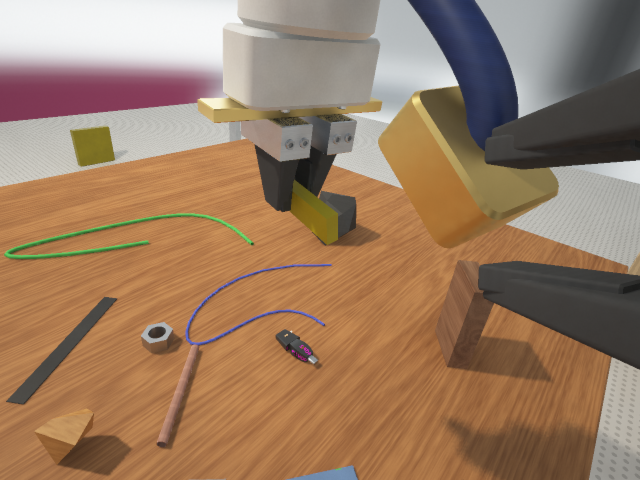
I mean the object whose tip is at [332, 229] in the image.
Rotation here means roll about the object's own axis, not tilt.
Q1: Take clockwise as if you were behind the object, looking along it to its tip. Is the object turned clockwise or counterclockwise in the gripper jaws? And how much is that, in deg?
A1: clockwise, 11.8°
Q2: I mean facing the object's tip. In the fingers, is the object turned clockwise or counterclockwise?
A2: counterclockwise
